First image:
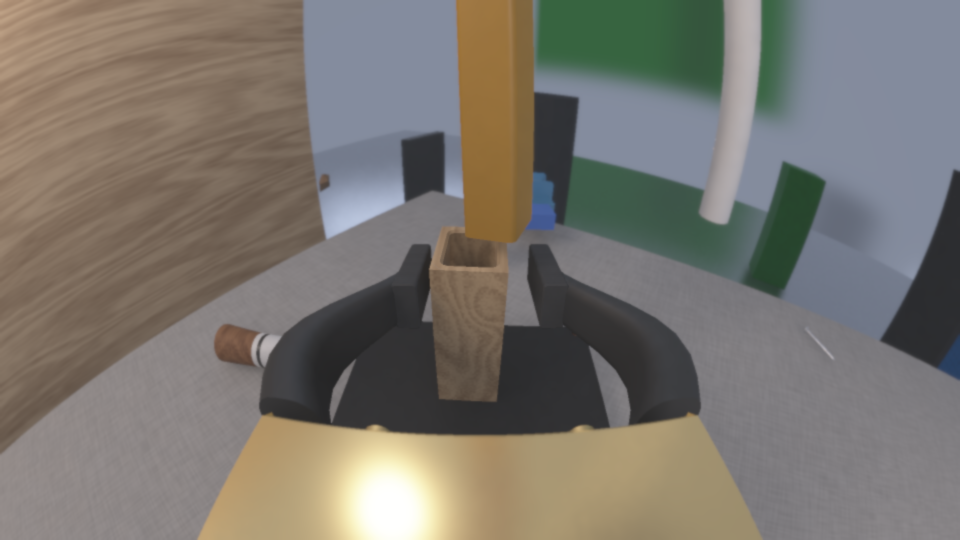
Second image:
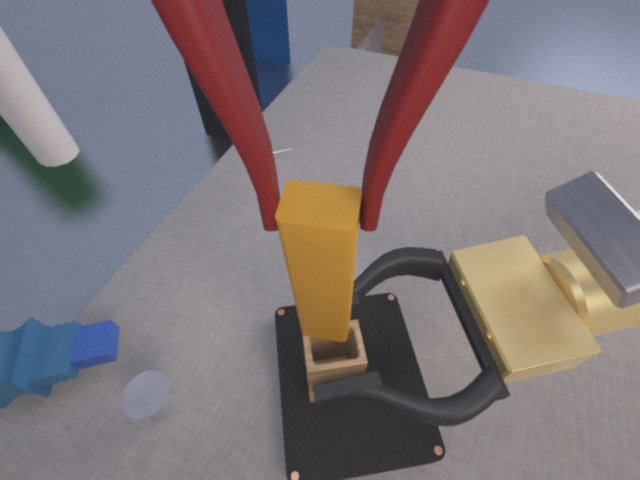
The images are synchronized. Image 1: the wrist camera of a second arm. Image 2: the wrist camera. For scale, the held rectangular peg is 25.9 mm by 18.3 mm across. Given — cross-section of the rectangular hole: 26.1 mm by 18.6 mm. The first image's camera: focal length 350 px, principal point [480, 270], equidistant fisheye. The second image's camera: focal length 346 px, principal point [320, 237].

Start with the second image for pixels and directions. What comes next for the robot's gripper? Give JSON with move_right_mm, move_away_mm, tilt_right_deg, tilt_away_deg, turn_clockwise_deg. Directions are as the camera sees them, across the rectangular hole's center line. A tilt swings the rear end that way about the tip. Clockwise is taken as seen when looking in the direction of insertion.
{"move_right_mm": 4.9, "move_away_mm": -9.3, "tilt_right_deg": 2, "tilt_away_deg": 4, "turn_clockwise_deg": -19}

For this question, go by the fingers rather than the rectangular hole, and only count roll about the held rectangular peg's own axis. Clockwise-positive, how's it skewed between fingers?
+10.6°

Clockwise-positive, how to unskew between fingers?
-10.6°
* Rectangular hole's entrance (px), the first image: [471, 246]
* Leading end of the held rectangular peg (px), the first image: [500, 226]
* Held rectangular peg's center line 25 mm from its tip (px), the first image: [499, 158]
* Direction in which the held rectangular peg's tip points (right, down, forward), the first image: [0.03, 0.87, 0.49]
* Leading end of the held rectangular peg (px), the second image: [326, 323]
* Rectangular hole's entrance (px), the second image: [333, 344]
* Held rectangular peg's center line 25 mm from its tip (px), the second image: [325, 305]
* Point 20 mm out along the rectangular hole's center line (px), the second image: [334, 330]
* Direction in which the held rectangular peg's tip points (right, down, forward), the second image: [0.04, 0.57, 0.82]
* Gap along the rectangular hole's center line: 8 mm
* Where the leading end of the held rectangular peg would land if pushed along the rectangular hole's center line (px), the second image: [326, 328]
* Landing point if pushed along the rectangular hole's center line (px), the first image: [499, 244]
